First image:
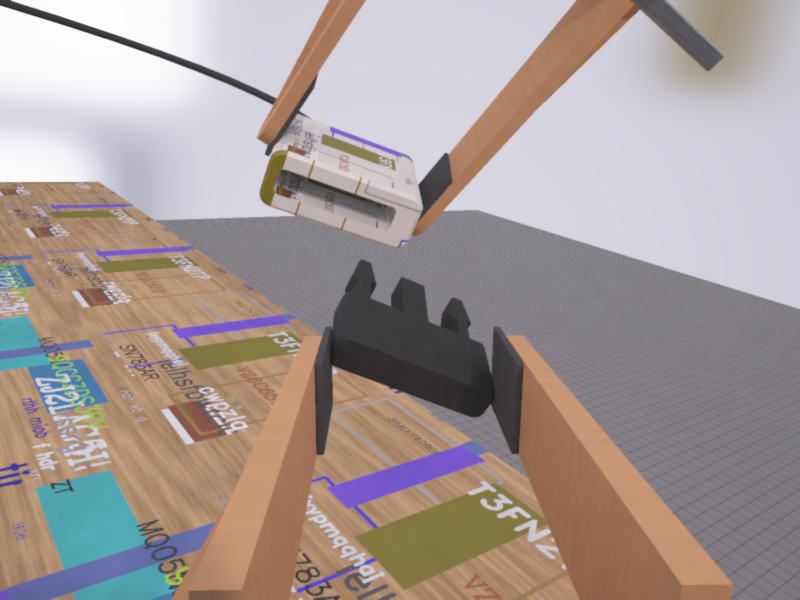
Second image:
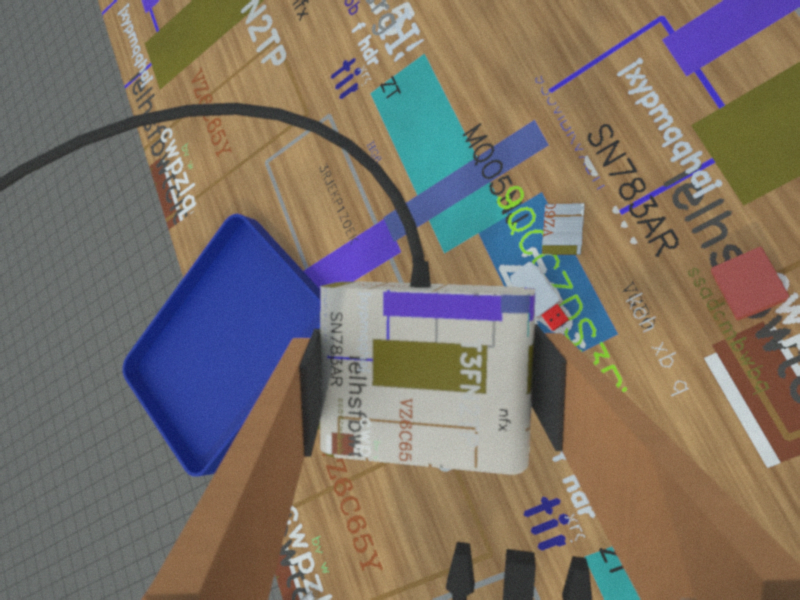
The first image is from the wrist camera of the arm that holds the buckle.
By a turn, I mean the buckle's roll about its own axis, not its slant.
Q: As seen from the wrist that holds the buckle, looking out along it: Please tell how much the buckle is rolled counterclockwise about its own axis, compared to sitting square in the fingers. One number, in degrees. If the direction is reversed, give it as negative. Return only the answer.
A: -25

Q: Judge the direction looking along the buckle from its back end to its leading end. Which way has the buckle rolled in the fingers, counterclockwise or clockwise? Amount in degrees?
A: clockwise, 25°

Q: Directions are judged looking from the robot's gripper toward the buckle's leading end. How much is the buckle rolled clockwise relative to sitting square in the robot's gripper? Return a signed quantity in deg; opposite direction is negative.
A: +25

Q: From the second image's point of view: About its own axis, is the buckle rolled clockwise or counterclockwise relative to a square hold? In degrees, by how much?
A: counterclockwise, 25°
